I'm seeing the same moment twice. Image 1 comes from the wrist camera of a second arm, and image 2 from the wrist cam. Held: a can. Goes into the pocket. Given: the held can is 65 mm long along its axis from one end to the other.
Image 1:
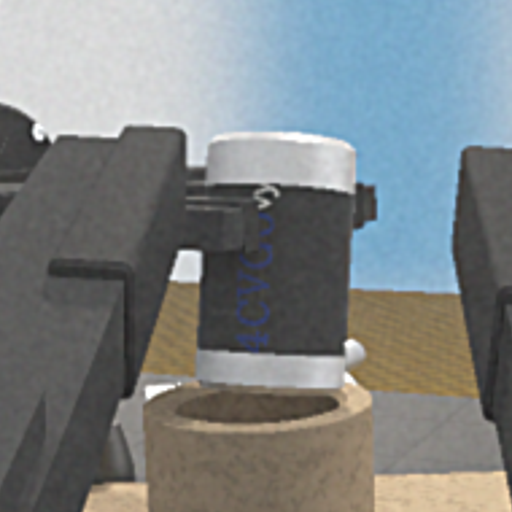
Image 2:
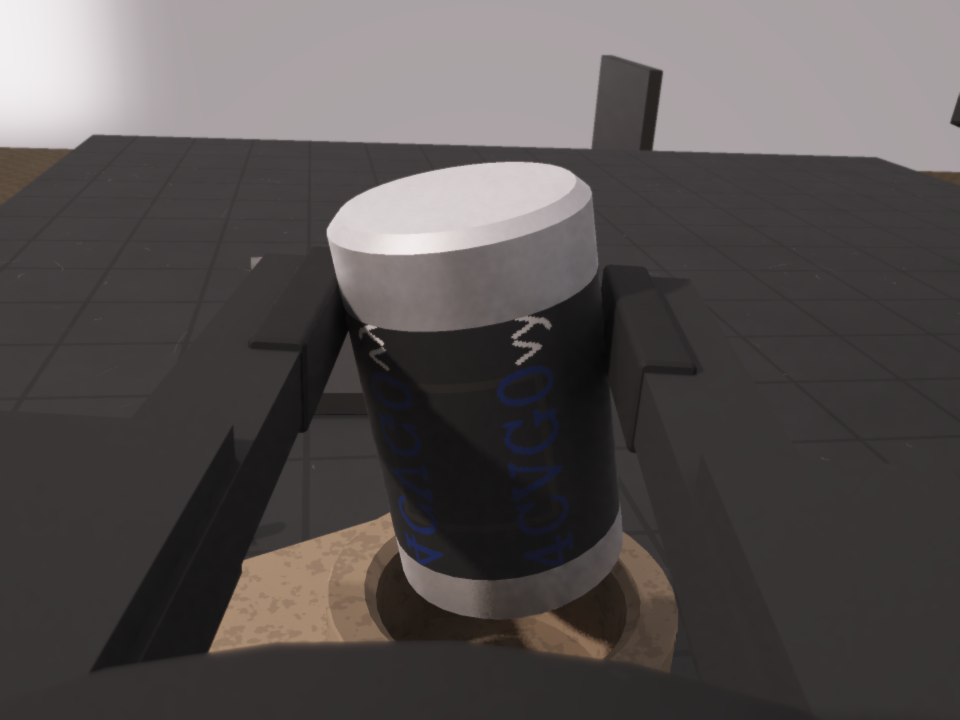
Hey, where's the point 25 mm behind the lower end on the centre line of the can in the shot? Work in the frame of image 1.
(274, 293)
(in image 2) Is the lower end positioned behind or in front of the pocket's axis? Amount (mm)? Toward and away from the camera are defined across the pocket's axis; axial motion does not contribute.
5.2 mm behind
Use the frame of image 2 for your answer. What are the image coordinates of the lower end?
(512, 549)
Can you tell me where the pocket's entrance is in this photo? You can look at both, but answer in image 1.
(257, 399)
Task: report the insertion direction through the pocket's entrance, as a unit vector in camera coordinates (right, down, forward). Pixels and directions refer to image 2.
[-0.06, 0.92, 0.40]
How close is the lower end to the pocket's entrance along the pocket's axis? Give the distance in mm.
3.7 mm
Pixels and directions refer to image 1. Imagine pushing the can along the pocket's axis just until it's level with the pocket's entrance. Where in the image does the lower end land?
(269, 403)
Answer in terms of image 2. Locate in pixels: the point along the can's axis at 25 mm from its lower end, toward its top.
(493, 428)
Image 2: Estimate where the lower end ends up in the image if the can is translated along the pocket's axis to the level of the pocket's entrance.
(511, 567)
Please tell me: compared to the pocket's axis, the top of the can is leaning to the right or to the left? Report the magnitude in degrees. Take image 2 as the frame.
11° left
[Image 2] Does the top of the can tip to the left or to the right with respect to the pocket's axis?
Left
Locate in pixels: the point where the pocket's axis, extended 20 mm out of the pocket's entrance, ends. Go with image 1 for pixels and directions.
(254, 325)
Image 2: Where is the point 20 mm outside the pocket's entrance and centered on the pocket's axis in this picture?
(510, 485)
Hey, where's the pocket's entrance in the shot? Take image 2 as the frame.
(502, 584)
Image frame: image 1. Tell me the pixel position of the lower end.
(269, 389)
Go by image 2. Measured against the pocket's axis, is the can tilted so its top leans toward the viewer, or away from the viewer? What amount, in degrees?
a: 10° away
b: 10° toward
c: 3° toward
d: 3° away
c
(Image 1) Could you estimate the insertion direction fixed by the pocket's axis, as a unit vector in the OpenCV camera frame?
[0.03, 0.99, 0.17]
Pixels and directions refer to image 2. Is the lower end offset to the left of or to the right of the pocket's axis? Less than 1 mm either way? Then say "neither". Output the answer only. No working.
Right
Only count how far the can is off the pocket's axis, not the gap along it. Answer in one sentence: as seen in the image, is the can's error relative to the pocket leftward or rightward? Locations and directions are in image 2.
Its error is rightward.
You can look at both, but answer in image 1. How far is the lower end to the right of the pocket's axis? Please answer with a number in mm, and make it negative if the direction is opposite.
3.1
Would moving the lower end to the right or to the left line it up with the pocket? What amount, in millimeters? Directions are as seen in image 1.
3.1 mm left
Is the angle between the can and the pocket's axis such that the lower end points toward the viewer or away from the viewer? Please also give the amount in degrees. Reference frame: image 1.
11° toward
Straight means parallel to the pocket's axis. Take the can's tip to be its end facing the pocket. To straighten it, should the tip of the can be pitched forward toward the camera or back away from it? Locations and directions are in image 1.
The tip should be pitched back away from the camera.
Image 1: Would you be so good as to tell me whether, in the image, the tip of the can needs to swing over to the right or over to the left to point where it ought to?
It needs to swing 5° over to the right.
